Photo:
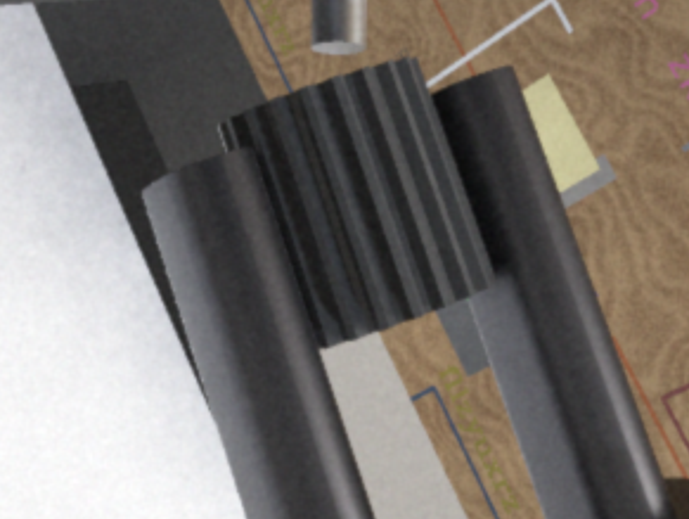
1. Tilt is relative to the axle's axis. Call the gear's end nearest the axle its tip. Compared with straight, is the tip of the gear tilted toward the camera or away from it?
The tip is tilted 5° toward the camera.
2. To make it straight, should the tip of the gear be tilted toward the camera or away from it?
The tip should be tilted 5° away from the camera.
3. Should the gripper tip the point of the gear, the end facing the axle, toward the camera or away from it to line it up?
Away from it
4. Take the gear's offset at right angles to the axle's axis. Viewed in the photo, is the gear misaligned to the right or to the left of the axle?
Left
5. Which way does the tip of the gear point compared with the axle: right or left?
Left
